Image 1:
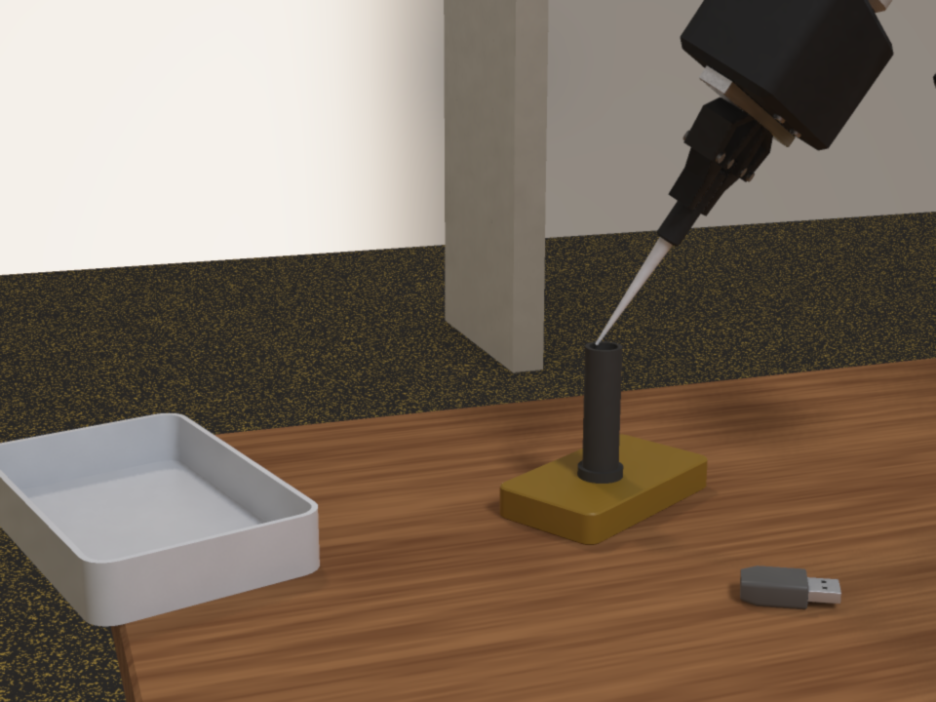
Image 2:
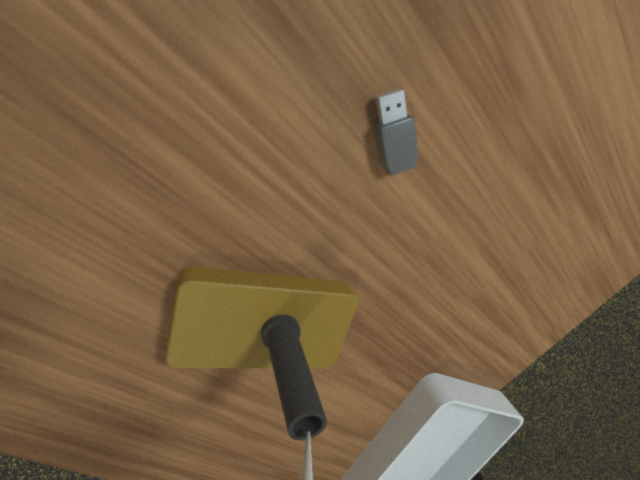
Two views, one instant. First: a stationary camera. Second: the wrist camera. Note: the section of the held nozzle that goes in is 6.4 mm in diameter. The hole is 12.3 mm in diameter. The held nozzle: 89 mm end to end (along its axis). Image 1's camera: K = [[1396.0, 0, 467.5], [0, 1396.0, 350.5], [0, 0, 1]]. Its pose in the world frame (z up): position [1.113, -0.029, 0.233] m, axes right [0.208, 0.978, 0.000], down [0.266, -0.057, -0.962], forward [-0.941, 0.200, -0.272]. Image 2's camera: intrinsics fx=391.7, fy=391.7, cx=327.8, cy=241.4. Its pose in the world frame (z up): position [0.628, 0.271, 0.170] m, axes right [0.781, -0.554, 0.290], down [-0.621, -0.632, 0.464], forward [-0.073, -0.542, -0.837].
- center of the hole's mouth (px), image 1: (603, 346)
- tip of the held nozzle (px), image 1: (596, 344)
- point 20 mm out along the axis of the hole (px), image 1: (604, 300)
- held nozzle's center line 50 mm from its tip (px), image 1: (662, 246)
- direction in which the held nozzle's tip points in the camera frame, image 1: [-0.53, 0.82, 0.21]
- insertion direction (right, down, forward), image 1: [0.00, 0.96, 0.27]
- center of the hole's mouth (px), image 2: (307, 426)
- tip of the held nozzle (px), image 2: (308, 433)
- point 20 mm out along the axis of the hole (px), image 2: (321, 475)
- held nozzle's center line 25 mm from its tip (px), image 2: (306, 469)
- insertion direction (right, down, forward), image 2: [-0.29, -0.46, 0.84]
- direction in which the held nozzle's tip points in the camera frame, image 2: [-0.02, 0.00, 1.00]
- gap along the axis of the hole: 0.5 mm
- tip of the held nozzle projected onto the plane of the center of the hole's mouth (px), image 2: (308, 431)
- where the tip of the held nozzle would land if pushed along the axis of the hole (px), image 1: (596, 345)
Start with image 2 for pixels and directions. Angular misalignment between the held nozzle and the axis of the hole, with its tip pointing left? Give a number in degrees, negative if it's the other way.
-9
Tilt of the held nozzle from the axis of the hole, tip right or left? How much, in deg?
right, 9°
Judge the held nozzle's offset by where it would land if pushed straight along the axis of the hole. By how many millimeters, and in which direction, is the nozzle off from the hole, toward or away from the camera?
3.2 mm away from the camera
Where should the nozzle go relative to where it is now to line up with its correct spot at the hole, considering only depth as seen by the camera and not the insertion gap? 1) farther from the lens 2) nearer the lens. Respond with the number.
2
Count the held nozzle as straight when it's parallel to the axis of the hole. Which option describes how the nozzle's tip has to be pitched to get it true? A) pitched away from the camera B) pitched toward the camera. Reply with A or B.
B
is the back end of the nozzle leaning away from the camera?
no
